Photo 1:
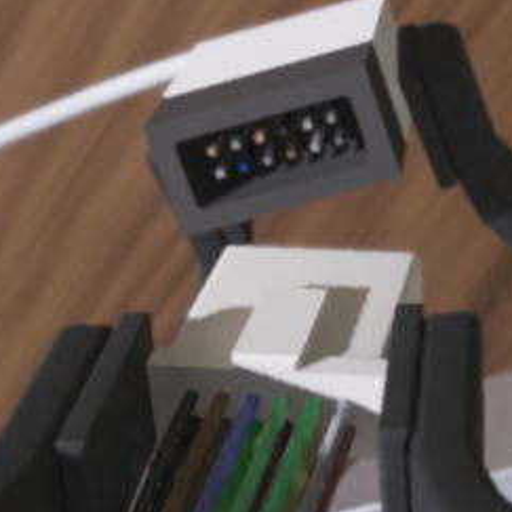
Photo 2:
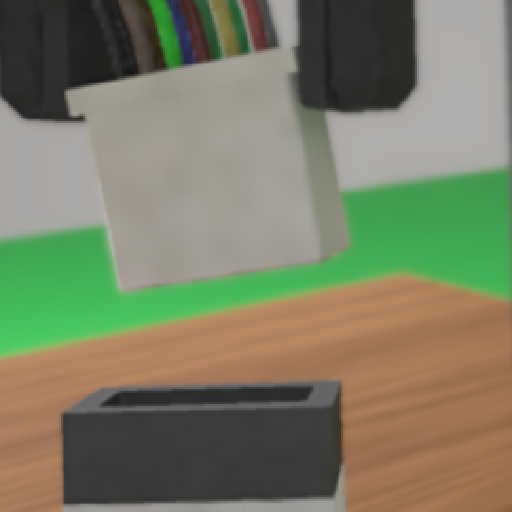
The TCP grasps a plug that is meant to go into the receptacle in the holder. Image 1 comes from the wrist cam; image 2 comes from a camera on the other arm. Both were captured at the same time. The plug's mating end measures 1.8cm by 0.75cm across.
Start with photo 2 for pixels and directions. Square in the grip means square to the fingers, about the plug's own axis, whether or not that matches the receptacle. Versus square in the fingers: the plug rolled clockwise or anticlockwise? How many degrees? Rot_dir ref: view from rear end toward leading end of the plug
0 degrees

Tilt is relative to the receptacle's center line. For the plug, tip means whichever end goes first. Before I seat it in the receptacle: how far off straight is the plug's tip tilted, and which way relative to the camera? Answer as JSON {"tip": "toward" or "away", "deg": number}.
{"tip": "away", "deg": 2}

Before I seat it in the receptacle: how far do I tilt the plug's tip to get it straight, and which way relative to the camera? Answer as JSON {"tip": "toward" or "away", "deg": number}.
{"tip": "toward", "deg": 2}

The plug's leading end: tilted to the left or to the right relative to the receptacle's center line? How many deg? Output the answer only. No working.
9 degrees right

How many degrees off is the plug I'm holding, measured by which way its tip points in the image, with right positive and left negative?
9°

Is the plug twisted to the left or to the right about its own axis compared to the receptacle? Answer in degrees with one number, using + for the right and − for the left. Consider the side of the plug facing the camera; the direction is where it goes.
-15

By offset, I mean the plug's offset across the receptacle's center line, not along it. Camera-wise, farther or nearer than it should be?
Nearer

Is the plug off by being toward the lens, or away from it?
Toward the lens, 9 mm.

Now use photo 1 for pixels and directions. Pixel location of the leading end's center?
(325, 283)

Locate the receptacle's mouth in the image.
(272, 153)

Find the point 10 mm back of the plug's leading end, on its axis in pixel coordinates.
(294, 355)

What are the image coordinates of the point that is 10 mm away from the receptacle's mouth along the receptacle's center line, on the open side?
(254, 199)

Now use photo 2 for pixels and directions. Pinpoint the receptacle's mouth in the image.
(209, 395)

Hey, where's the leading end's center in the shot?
(236, 270)

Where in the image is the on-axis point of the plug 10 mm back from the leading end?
(213, 150)

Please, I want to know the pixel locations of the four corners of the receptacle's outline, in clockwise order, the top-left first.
(95, 407), (119, 390), (315, 385), (307, 401)

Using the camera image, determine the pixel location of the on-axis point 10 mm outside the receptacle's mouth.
(207, 284)

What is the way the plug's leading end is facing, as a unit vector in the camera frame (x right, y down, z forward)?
[0.18, 0.98, 0.05]

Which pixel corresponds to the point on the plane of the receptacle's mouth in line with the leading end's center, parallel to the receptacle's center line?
(240, 415)

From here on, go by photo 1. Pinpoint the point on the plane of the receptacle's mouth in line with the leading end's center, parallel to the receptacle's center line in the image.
(340, 220)
